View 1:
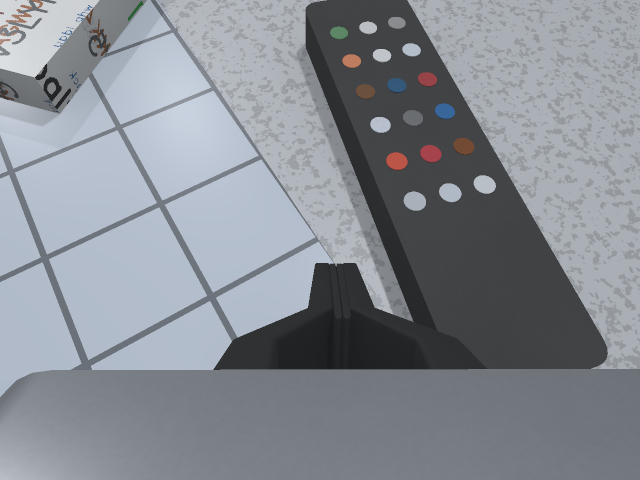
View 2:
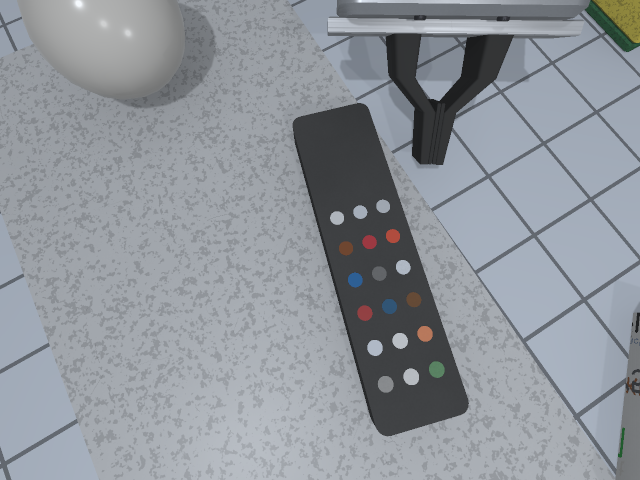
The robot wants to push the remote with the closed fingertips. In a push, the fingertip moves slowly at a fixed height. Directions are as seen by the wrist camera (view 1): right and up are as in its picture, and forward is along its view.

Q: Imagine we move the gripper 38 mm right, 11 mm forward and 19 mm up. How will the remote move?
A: It slides, and turns counterclockwise by about 15° (seen from above).

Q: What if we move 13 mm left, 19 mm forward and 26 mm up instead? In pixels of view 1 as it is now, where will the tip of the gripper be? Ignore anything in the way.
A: (294, 209)

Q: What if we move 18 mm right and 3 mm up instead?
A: (396, 282)

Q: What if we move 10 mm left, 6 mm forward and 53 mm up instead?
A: (303, 116)
